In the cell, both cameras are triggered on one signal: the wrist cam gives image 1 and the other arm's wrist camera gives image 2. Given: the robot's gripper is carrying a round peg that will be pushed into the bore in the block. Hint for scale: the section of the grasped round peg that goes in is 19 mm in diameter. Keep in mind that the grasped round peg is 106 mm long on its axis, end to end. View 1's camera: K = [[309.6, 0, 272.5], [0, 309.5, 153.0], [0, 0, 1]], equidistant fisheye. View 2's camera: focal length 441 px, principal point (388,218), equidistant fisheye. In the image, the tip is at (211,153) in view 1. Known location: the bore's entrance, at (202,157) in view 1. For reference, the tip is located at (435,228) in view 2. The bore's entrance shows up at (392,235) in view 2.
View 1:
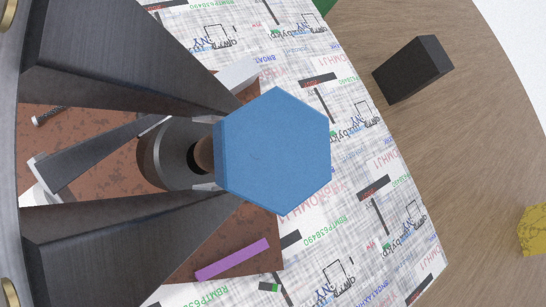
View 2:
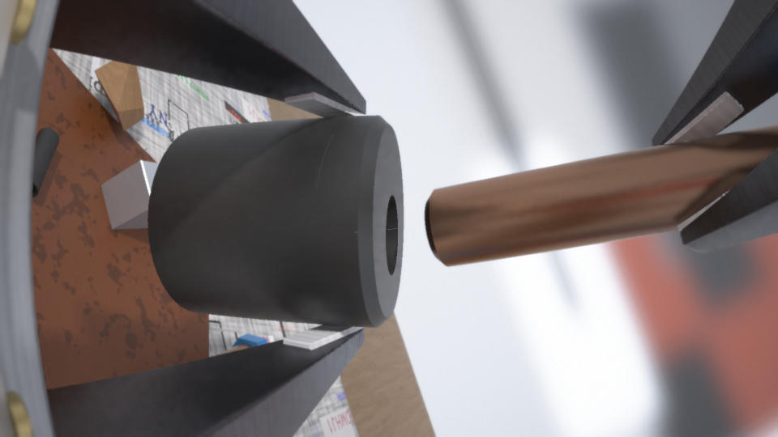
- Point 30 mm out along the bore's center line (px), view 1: (227,158)
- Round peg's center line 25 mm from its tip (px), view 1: (218,153)
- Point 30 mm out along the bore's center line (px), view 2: (518,236)
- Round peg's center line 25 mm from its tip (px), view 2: (538,211)
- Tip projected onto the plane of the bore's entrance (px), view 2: (393,228)
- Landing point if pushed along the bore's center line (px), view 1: (203,153)

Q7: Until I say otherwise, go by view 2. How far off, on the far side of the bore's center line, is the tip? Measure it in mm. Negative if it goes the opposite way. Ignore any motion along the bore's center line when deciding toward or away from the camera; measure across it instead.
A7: 1.8

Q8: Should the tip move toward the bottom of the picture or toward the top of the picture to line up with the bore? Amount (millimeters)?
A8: Down, 1.6 mm

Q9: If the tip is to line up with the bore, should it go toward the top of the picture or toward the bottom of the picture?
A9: Down

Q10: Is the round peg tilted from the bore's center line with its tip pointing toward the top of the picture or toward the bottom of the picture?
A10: Down

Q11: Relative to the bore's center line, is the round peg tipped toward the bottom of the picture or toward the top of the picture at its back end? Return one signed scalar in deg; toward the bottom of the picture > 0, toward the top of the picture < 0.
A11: -9

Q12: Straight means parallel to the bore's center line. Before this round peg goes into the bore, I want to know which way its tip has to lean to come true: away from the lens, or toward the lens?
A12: Toward the lens

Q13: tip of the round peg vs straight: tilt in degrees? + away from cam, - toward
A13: +15°

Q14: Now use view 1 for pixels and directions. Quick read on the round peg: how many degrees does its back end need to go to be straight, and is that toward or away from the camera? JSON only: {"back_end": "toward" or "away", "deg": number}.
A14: {"back_end": "away", "deg": 18}

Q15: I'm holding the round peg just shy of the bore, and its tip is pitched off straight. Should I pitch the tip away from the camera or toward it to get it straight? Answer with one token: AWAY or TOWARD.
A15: TOWARD
